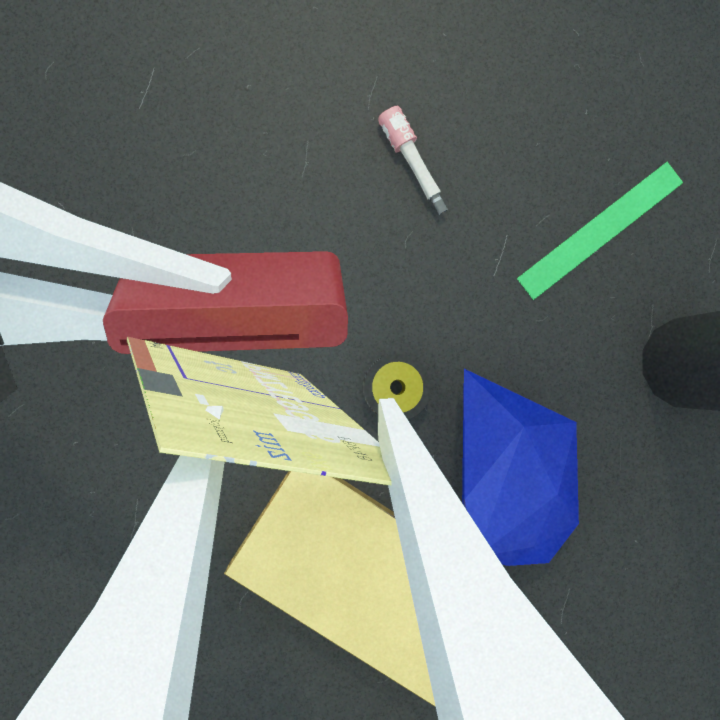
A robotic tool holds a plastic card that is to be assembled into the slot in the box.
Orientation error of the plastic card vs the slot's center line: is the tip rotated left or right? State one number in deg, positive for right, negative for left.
-12
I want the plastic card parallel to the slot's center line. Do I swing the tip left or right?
Right
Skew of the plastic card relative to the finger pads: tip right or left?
Left
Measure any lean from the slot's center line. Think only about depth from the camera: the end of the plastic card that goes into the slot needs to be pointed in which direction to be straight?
Toward the camera
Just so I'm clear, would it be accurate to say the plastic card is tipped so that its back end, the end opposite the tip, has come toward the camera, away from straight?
Yes
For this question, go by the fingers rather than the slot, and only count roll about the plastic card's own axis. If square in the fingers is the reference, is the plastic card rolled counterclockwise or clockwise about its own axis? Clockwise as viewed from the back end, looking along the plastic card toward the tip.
Clockwise
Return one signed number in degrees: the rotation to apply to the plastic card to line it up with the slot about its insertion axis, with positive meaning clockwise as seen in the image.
-22
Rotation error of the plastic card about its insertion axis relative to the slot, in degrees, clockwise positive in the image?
+22
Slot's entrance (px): (210, 339)
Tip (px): (218, 357)
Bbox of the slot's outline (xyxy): [120, 333, 298, 345]
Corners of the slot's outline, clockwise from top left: (120, 339), (298, 333), (298, 339), (121, 345)
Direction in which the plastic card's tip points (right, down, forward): [-0.39, -0.25, 0.89]
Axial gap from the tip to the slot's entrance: 9.1 mm
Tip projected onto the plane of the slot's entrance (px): (221, 340)
